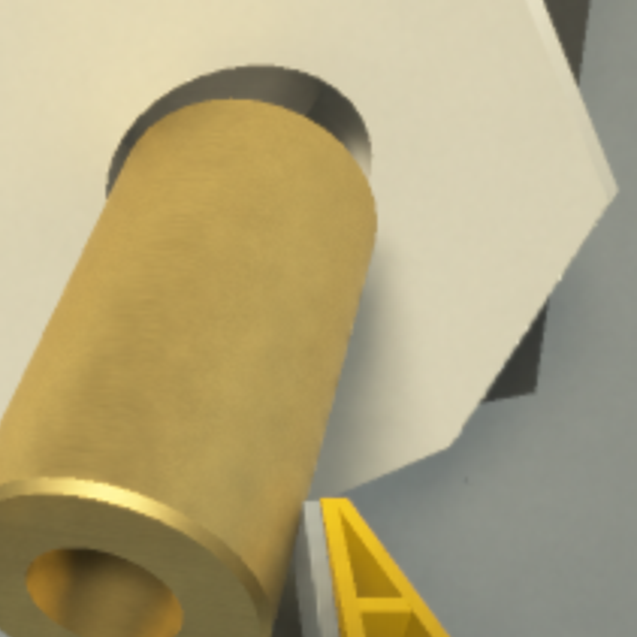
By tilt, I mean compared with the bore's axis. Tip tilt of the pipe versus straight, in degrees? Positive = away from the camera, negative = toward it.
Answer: +7.7°

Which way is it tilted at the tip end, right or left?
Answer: right

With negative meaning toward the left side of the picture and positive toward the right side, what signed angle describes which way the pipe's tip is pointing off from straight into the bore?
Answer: +20.7°
